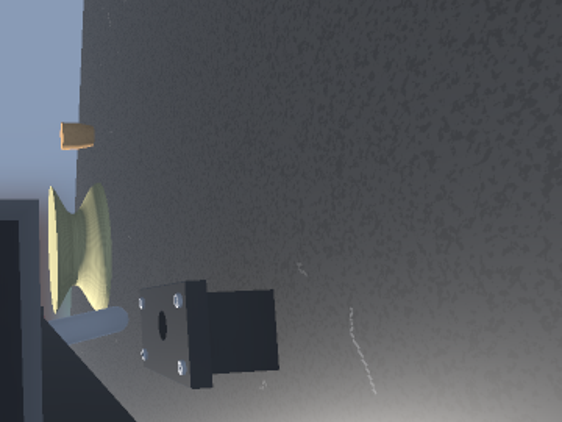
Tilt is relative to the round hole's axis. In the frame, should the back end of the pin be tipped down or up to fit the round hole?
up

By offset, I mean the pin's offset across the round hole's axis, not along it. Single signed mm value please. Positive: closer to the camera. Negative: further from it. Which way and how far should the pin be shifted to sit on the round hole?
-5

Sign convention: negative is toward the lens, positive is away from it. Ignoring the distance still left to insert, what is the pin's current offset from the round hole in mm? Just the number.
-5

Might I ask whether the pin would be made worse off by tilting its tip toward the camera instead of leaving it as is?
No

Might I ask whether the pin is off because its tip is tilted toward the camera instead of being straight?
No

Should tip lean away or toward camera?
toward

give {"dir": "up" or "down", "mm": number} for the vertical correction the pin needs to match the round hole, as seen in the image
{"dir": "down", "mm": 3}

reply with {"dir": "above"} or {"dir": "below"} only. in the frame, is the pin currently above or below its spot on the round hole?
{"dir": "above"}
